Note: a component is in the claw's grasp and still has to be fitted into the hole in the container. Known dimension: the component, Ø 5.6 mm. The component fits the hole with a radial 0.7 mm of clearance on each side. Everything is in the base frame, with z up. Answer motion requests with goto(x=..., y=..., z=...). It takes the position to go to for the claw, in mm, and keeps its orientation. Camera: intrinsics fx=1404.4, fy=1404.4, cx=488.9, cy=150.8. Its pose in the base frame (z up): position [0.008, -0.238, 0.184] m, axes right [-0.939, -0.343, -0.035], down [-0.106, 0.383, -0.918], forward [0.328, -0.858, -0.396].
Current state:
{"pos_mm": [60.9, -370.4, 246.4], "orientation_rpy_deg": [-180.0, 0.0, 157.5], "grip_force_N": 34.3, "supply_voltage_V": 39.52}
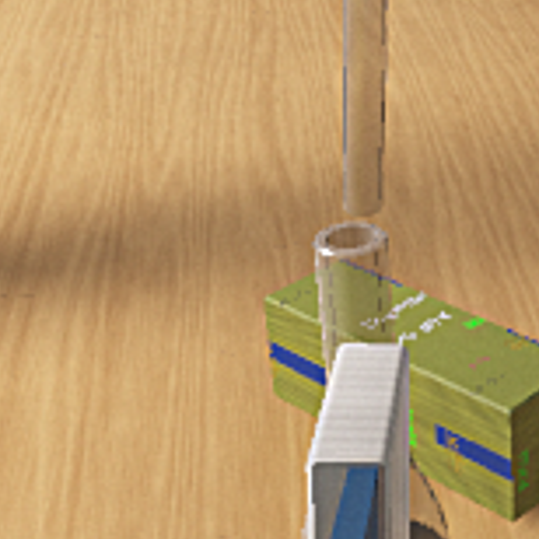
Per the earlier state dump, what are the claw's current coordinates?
[60.9, -370.4, 246.4]
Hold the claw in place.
goto(x=60.9, y=-370.4, z=246.4)
